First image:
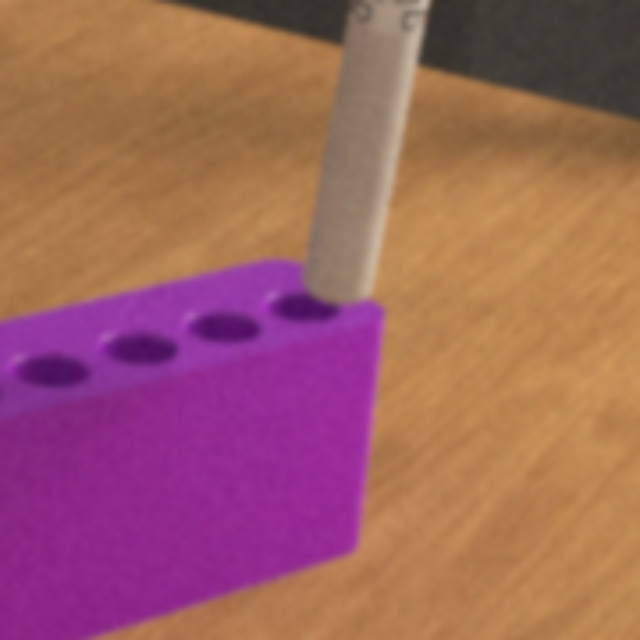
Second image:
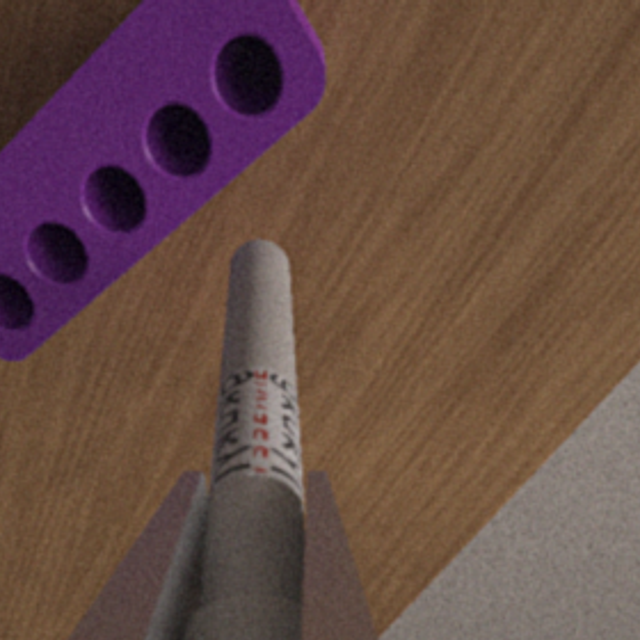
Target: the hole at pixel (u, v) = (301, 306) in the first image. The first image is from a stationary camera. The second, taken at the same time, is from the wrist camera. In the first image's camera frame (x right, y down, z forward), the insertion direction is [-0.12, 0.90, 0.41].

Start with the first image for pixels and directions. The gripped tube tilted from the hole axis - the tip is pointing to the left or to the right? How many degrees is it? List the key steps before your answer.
Tip at (335, 288)
50 mm back along its center line: (382, 39)
If it were straight, that would be at (364, 27)
The difference has a component of 19.2 px to the right
At about 5.71 px/mm, that's 19.2 / 5.71 = 3.4 mm
Its back end leans asin(3.4 / 50) = 4° that way, so its tip points to the left
So: Left, 4 degrees
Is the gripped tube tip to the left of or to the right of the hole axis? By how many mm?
Right, 6.1 mm
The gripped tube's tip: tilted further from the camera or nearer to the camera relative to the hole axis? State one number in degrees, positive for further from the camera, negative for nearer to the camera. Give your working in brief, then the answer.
Tip at (335, 288)
50 mm back along its center line: (382, 39)
If it were straight, that would be at (364, 27)
The difference has a component of 7.6 px nearer to the camera
At about 1.75 px/mm, that's 7.6 / 1.75 = 4.3 mm
Its back end leans asin(4.3 / 50) = 5° that way, so its tip points further from the camera
So: +5
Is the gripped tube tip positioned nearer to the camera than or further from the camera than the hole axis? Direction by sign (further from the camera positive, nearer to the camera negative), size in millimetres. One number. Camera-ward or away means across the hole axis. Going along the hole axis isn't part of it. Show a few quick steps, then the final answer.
Tip at (335, 288), hole at (301, 306)
Gap along the axis ≈ 18.2 mm
Pushed straight in, it lands at (326, 378)
Its miss has a component of 69.0 px nearer to the camera
Scale that way ≈ 2.12 px/mm
Offset = 69.0 / 2.12 = 32.5 mm
So: -32.5
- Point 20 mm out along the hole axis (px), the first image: (311, 211)
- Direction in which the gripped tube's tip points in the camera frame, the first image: [-0.18, 0.85, 0.49]
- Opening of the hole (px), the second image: (247, 77)
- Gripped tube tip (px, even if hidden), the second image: (259, 267)
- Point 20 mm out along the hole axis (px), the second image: (238, 87)
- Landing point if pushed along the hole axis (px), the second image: (265, 244)
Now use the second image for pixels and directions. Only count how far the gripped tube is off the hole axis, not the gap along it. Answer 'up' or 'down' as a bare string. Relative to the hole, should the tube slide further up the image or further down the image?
up
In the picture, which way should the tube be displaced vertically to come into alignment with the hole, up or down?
Up
